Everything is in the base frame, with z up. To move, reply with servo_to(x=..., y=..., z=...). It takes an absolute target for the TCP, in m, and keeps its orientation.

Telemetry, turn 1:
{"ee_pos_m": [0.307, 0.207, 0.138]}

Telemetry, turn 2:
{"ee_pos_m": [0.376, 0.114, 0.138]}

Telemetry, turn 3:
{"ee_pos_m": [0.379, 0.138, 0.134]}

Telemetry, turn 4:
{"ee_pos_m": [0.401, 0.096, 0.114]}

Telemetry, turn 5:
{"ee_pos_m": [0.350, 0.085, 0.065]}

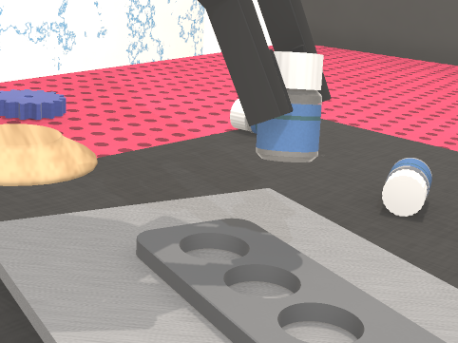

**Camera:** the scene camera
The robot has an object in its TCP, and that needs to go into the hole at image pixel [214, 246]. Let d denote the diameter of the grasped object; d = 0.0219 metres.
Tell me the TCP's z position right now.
0.065

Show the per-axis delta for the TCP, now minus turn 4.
[-0.051, -0.011, -0.049]
